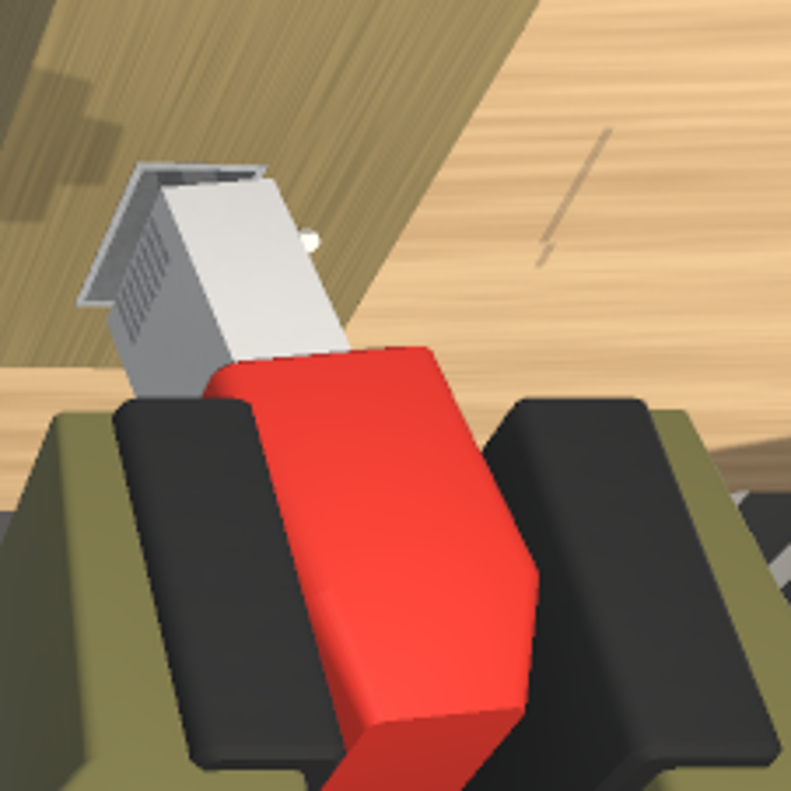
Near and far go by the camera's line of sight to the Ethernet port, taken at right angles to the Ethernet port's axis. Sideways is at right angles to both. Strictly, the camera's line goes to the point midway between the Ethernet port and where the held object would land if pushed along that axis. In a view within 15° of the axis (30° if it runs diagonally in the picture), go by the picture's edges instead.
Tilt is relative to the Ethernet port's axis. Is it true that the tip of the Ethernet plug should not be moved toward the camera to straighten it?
Yes
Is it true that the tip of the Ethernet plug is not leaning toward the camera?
No
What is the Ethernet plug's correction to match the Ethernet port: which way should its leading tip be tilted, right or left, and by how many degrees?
Right, 6 degrees
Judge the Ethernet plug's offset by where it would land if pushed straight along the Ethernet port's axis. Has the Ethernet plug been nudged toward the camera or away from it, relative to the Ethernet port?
Toward it
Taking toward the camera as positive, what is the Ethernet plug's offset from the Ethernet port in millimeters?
4.4 mm
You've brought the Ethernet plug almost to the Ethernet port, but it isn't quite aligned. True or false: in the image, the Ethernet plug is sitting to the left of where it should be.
False
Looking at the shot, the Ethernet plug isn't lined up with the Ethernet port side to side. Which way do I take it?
Left
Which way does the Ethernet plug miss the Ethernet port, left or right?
right
